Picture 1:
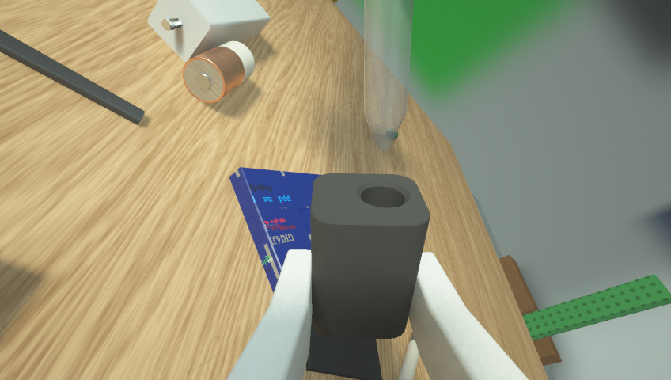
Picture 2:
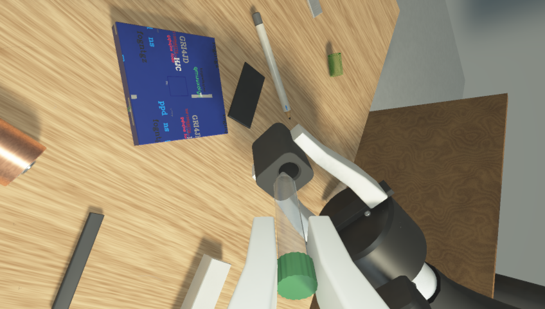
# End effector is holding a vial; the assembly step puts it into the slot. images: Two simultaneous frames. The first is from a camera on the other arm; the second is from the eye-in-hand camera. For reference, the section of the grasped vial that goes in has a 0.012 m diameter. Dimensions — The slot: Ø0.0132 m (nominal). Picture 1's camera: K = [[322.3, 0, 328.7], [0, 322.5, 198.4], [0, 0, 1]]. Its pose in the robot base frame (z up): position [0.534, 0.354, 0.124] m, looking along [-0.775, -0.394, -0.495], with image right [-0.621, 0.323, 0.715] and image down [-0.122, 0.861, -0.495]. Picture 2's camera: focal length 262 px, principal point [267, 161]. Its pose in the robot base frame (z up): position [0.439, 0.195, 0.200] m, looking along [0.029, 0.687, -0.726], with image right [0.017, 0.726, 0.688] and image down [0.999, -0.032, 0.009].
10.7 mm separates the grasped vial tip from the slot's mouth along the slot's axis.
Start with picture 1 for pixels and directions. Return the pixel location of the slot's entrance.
[383, 193]

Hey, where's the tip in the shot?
[383, 148]

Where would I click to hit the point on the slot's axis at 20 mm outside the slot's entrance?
[391, 128]

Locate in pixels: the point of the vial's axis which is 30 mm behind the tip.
[387, 38]

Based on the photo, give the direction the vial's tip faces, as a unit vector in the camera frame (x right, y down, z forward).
[0.05, 0.88, 0.47]

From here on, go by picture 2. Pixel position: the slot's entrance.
[289, 172]

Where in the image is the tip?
[283, 173]

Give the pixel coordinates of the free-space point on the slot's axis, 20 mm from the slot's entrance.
[295, 191]

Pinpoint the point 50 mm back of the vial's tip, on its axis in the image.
[291, 240]

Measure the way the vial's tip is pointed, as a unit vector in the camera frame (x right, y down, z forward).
[-0.02, -0.52, 0.85]

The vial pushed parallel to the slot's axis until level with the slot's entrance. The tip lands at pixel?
[280, 164]

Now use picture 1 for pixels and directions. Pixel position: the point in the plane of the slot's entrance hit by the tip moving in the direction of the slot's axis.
[380, 179]

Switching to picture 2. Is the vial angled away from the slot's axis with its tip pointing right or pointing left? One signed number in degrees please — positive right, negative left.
5

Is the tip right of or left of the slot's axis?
Left

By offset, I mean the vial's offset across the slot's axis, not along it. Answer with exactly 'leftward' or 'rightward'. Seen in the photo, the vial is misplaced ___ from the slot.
leftward

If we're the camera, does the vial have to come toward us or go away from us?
away from us

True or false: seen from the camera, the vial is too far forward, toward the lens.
True

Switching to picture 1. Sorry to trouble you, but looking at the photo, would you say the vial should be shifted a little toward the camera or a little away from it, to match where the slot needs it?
toward

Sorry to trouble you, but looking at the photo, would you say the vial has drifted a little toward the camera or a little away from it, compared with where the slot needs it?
away

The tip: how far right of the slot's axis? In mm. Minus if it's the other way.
-1

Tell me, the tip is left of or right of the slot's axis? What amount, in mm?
Left, 1 mm
